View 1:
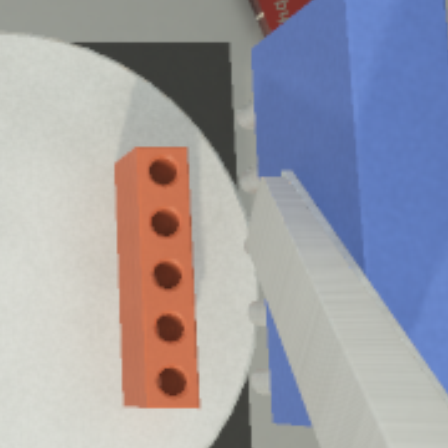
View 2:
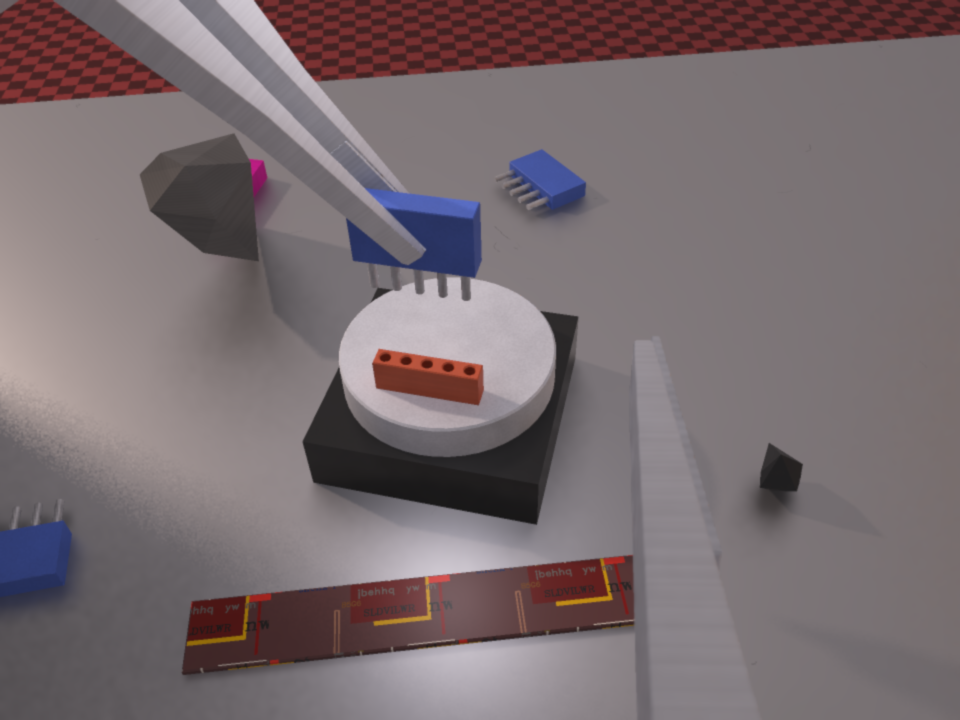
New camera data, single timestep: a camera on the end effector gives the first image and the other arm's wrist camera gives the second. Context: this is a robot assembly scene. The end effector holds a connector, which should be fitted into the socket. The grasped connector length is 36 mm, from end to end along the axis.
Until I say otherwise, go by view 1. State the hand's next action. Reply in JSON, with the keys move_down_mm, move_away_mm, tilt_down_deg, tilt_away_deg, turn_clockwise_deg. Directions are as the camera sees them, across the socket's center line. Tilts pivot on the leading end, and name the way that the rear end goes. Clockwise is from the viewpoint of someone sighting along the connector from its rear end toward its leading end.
{"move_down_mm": -0.1, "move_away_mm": -0.1, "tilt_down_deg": 0, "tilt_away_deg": 0, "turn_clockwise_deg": 0}
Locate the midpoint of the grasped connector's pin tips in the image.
(256, 246)
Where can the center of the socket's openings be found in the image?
(168, 274)
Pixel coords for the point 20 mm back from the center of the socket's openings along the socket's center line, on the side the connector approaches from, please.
(213, 259)
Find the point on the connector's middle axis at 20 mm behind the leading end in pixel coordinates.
(331, 222)
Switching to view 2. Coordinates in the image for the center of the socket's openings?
(427, 363)
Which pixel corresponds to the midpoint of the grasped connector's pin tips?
(420, 291)
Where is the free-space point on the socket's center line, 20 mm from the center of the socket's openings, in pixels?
(423, 323)
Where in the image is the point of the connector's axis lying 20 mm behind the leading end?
(415, 244)
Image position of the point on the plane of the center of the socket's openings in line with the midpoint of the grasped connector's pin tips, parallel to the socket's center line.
(427, 363)
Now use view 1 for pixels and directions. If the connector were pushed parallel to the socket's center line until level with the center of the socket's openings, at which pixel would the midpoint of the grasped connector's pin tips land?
(169, 274)
